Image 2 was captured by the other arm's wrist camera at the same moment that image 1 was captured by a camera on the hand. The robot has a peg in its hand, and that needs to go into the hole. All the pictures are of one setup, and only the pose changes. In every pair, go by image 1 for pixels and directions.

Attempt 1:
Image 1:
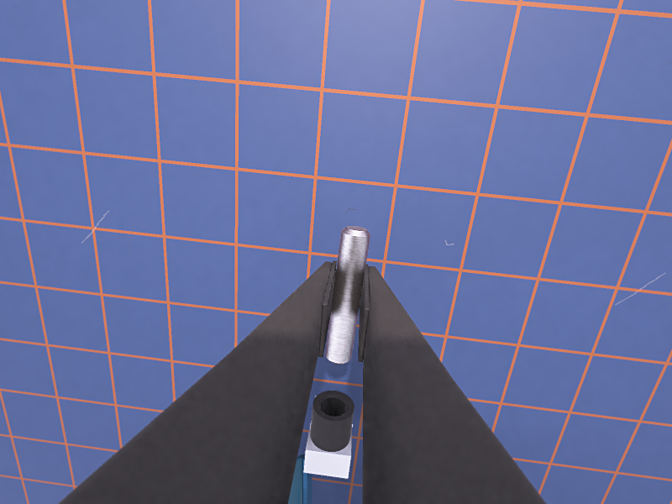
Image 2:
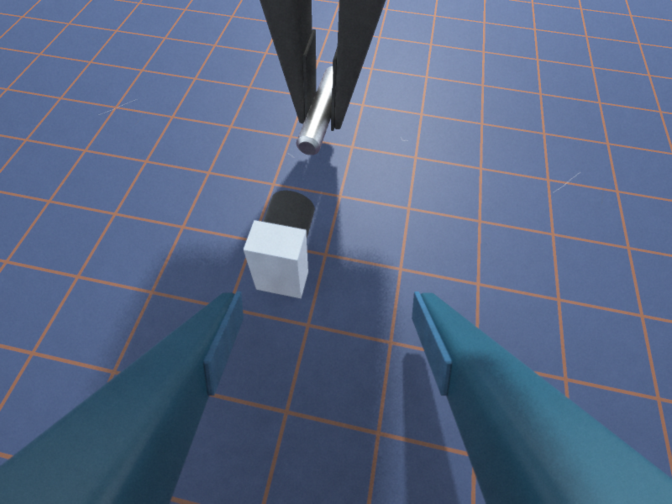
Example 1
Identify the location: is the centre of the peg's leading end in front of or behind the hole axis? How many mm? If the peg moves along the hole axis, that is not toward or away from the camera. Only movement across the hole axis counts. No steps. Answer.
In front, 4.4 mm
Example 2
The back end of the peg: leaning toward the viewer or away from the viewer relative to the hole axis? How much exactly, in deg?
Away, 2°

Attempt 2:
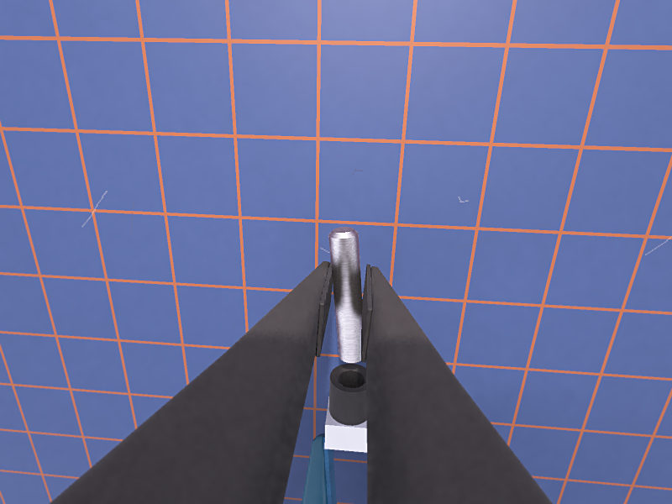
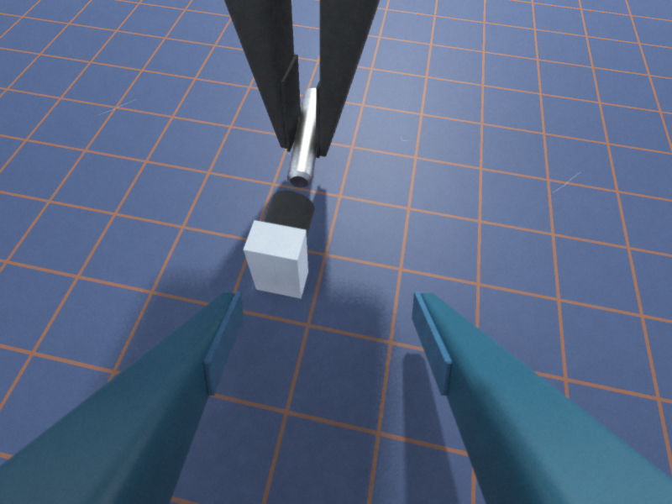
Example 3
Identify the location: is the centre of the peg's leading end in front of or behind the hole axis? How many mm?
In front, 1.6 mm
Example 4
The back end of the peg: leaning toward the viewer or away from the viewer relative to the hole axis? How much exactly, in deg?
Toward, 1°

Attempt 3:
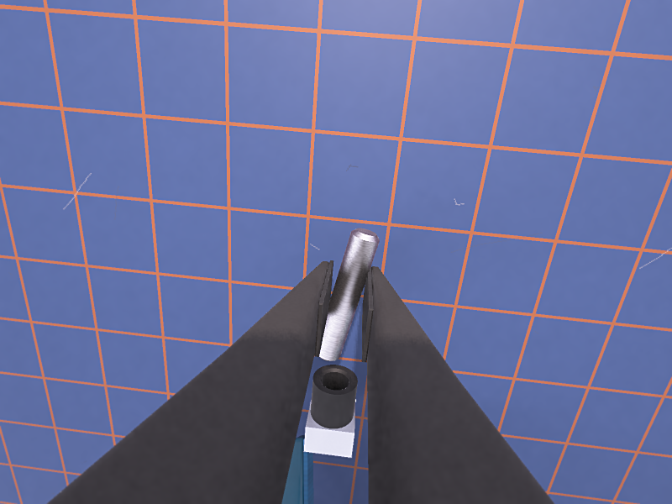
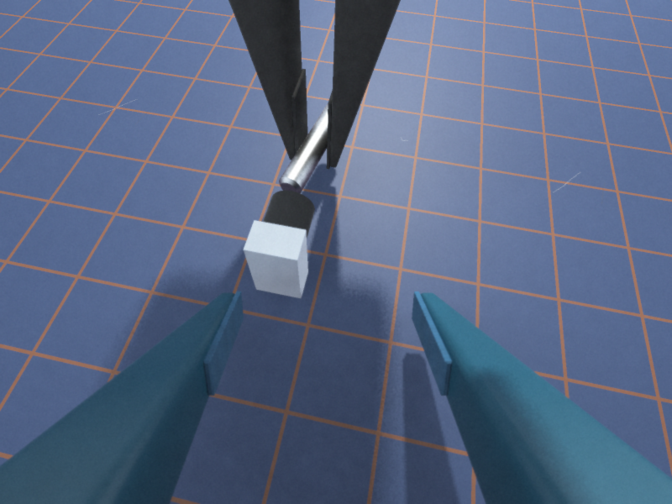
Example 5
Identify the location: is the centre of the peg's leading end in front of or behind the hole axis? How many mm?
Behind, 1.9 mm
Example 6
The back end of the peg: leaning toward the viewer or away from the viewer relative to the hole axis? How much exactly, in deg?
0°

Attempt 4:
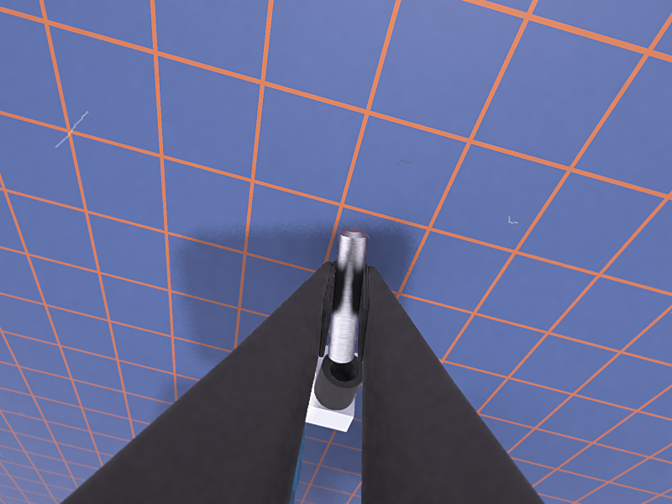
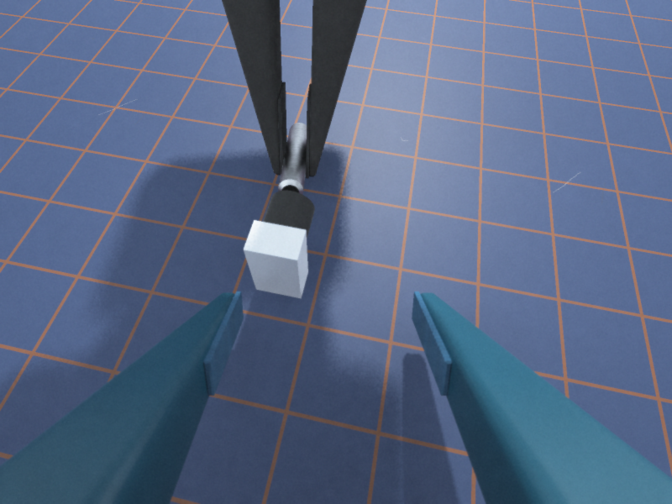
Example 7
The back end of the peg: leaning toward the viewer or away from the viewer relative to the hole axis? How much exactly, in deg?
Away, 14°

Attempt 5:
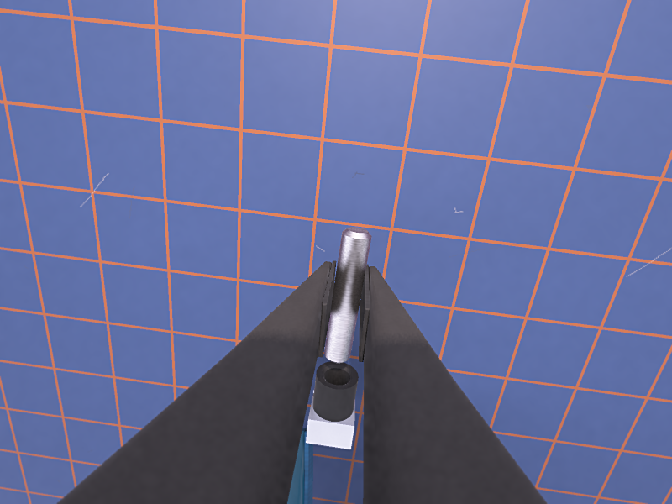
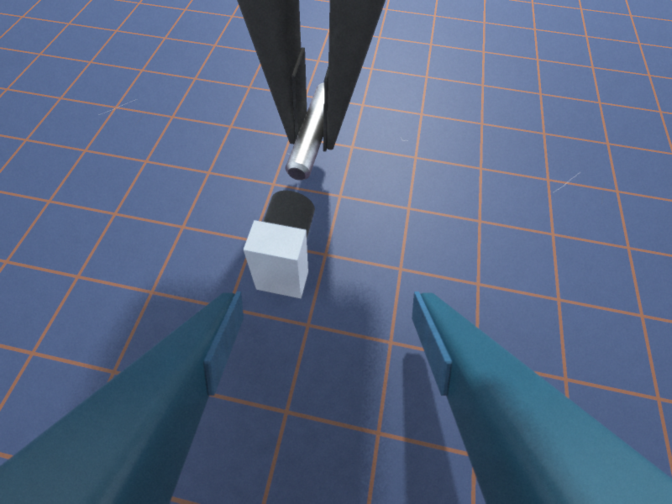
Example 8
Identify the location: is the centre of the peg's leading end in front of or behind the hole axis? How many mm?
In front, 4.5 mm
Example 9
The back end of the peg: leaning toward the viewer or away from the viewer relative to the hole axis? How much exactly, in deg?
0°
